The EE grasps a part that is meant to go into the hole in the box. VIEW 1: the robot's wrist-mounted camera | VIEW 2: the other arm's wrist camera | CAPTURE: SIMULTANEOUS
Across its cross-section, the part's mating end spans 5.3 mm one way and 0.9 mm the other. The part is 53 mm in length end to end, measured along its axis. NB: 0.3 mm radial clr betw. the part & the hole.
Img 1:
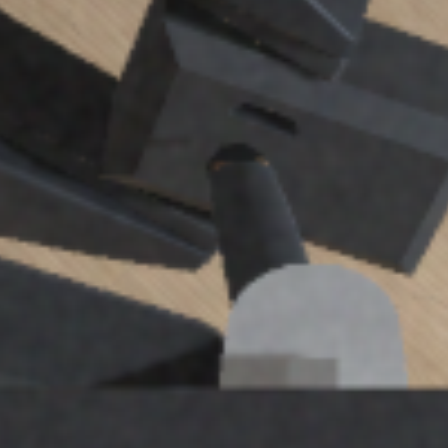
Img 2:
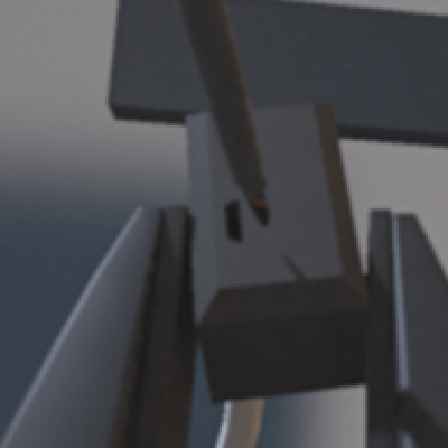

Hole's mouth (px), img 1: (265,118)
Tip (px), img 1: (233,146)
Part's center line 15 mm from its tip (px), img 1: (257,233)
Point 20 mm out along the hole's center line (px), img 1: (262,252)
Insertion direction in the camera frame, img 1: [-0.01, -0.60, 0.80]
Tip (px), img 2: (260,220)
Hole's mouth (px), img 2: (234,221)
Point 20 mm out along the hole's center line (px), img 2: (213,61)
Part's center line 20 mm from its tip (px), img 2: (211,44)
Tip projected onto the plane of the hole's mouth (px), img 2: (261,232)
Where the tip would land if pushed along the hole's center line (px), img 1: (234,135)

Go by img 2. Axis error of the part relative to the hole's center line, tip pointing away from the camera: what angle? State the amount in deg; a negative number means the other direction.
-7

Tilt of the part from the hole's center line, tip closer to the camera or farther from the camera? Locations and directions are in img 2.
Closer

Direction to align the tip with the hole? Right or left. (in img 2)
Left

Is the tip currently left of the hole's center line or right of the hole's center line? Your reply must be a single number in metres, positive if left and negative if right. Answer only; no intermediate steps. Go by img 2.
-0.0026

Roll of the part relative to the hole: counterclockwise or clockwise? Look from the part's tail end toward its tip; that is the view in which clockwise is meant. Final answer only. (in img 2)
Counterclockwise

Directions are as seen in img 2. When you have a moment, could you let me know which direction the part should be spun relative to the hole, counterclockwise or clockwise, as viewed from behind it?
Clockwise

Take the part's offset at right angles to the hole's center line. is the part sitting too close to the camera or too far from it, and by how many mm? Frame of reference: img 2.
too close to the camera, 1.9 mm

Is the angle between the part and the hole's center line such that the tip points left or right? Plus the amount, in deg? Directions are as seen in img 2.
Right, 7°

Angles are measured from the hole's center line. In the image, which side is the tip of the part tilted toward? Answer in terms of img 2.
Right
